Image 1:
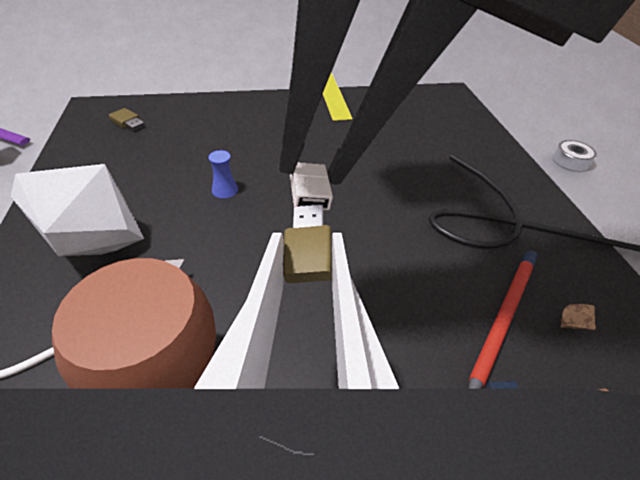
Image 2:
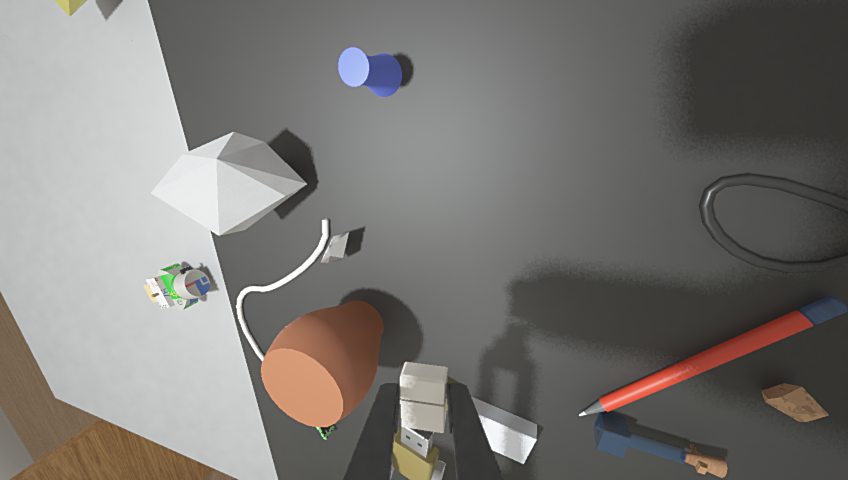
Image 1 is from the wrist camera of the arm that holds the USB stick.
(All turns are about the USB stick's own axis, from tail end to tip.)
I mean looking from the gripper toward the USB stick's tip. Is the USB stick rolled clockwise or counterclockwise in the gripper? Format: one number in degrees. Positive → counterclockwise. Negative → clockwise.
+8
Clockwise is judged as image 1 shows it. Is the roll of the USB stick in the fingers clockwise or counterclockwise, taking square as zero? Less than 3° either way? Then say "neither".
counterclockwise
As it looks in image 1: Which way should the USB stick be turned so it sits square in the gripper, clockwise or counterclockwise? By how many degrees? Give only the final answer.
clockwise, 8°
